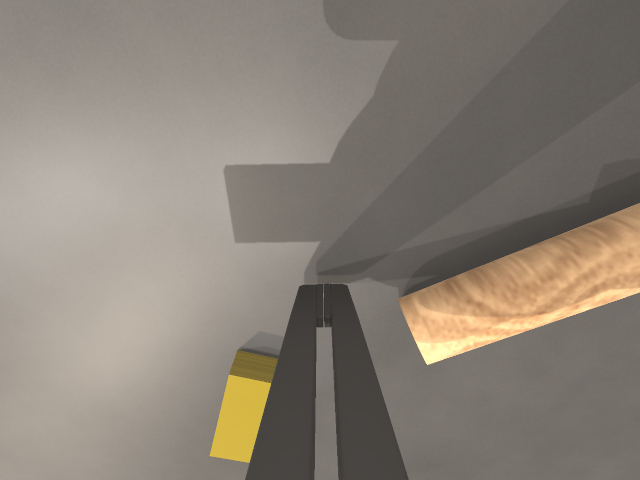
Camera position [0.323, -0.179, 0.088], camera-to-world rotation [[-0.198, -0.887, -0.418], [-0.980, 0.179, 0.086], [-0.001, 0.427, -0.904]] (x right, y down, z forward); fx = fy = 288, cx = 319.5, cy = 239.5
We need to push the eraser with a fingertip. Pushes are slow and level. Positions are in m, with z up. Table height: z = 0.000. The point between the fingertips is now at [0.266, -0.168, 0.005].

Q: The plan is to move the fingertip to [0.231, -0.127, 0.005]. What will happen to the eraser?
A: It slides, and turns counterclockwise by about 15° (seen from above).

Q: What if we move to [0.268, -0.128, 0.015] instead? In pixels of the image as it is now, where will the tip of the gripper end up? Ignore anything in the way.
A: [201, 321]
